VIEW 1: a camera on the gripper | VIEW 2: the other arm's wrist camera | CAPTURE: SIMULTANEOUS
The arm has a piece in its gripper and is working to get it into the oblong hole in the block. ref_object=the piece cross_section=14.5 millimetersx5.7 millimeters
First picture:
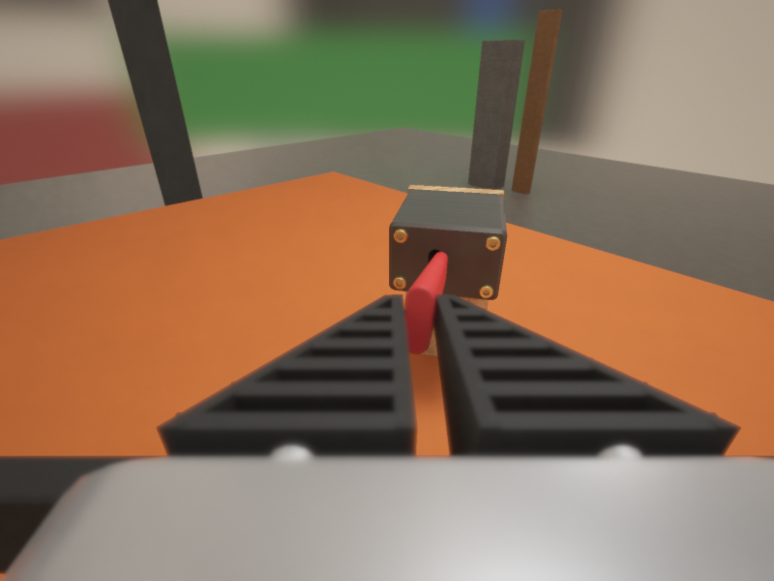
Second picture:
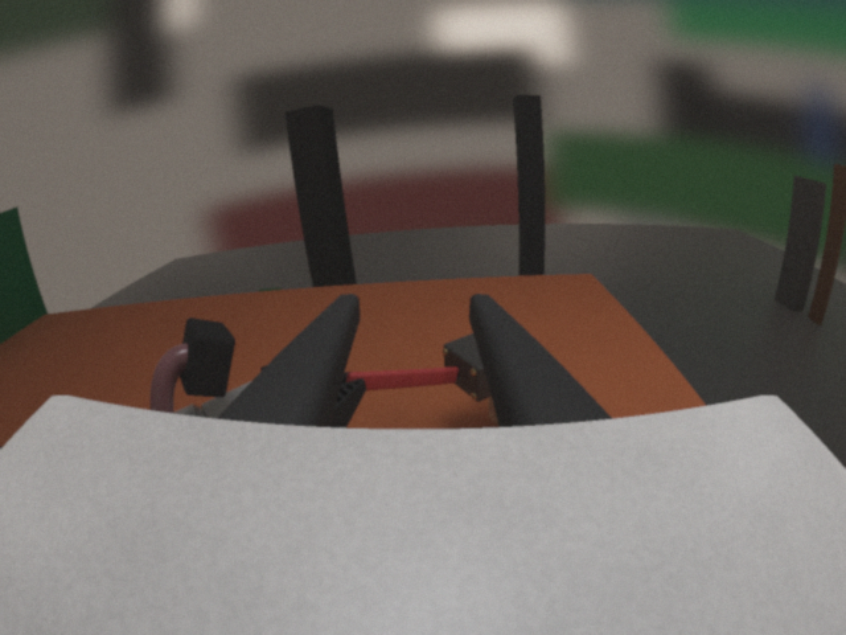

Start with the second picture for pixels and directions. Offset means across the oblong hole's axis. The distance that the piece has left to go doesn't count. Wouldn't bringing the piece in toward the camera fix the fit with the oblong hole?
No

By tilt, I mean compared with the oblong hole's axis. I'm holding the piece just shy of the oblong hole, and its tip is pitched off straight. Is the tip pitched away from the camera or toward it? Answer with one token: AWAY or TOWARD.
AWAY

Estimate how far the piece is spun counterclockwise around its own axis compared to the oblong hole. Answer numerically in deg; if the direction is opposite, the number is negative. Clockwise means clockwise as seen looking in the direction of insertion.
0

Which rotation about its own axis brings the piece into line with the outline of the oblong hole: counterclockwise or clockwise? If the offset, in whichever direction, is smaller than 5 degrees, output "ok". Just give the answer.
ok

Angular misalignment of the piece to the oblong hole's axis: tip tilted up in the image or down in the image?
Down

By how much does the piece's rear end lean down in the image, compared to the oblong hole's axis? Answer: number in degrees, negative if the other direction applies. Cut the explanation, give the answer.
-14

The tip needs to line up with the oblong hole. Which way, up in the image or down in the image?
Up

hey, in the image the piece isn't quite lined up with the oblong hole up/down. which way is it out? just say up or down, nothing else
down

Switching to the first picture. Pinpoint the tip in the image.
(439, 268)

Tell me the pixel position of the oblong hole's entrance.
(434, 264)

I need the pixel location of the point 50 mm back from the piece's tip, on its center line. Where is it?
(431, 287)

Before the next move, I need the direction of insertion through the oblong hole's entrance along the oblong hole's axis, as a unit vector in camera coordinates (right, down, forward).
[0.21, -0.49, 0.85]

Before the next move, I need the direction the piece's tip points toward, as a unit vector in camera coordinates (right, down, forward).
[0.18, -0.17, 0.97]

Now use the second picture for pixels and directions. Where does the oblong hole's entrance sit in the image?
(457, 372)

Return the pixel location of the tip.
(455, 375)

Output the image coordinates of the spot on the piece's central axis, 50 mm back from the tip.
(402, 379)

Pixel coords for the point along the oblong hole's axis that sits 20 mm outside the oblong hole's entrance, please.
(436, 380)

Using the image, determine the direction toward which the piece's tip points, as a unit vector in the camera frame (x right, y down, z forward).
[0.84, 0.03, 0.55]

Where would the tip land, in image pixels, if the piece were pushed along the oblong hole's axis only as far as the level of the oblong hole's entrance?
(458, 373)

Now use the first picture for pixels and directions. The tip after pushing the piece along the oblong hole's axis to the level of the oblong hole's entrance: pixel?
(440, 265)
